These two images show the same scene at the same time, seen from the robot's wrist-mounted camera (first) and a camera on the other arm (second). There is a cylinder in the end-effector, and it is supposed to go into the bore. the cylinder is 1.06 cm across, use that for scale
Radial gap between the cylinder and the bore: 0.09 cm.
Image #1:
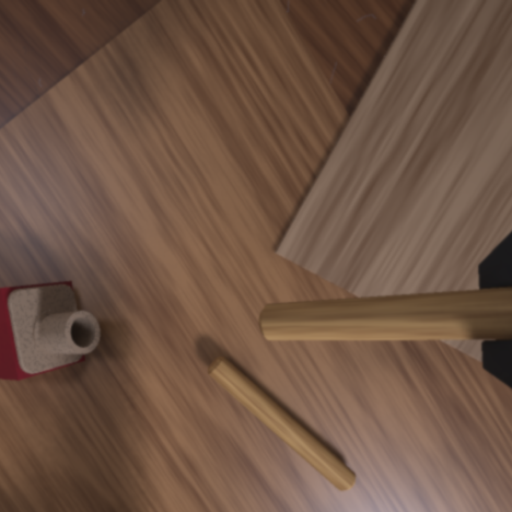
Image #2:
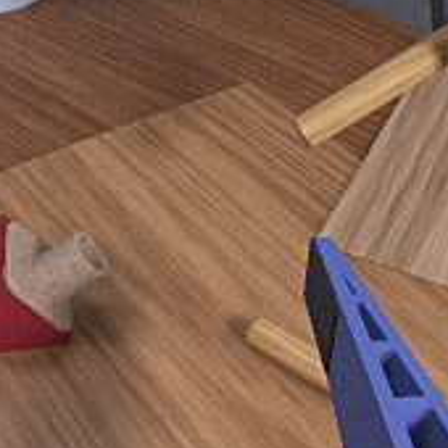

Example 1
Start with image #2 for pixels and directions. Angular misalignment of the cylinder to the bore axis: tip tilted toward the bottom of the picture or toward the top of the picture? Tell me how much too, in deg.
up, 1°
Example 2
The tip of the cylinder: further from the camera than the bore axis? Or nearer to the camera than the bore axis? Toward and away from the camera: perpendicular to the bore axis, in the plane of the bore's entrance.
further
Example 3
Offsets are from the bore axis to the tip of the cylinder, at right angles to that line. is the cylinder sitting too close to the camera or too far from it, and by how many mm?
too far from the camera, 2 mm
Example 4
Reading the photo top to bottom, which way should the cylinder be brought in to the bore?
Toward the top
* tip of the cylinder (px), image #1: (264, 322)
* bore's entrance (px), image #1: (83, 332)
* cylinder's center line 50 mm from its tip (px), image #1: (483, 314)
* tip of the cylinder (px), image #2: (300, 134)
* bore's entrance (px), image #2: (90, 253)
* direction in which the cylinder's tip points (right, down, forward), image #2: [-0.80, 0.48, 0.36]
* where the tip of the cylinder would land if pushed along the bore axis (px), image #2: (100, 263)
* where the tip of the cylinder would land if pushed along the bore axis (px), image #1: (93, 332)
